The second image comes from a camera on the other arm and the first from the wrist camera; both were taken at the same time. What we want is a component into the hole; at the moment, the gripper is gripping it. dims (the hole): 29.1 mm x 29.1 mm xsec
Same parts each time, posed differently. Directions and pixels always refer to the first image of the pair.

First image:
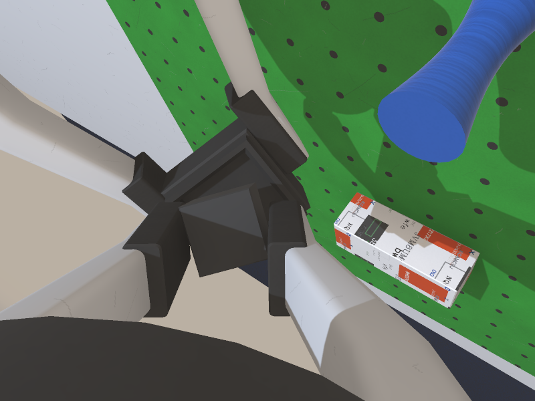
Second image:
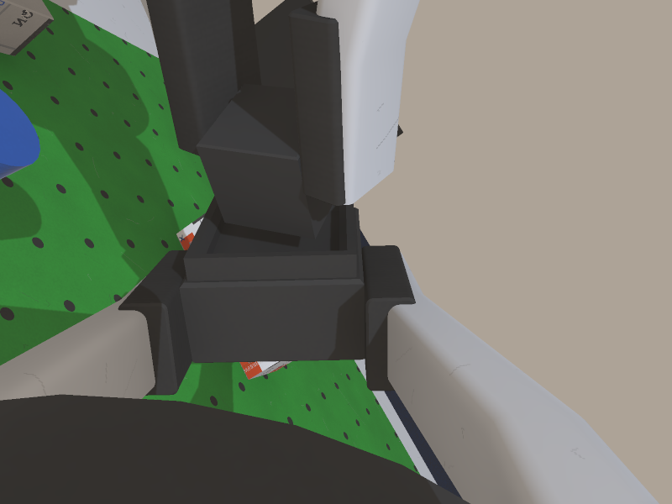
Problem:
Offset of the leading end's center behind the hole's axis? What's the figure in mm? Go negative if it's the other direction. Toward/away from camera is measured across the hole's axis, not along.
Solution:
2.6
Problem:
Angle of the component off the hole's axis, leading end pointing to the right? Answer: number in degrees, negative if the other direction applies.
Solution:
7.3
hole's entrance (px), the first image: (237, 208)

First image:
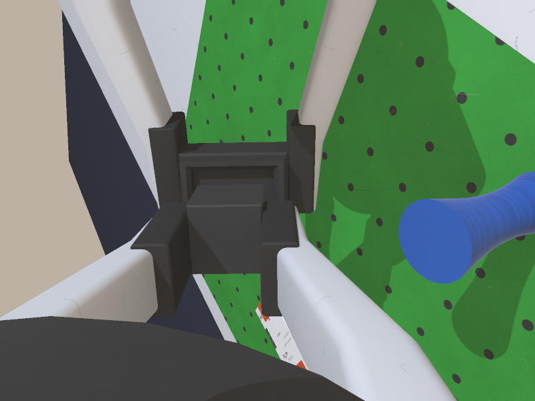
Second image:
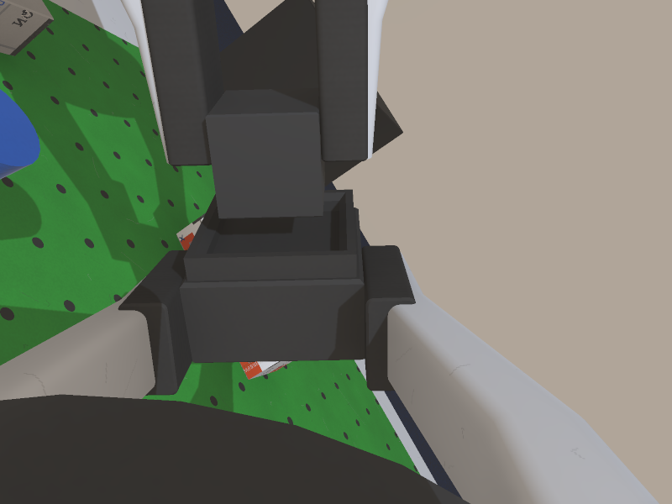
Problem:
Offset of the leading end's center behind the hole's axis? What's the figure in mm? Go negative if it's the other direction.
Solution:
0.0
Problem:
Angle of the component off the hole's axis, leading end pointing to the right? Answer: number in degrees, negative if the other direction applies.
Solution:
0.0
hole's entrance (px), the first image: (233, 210)
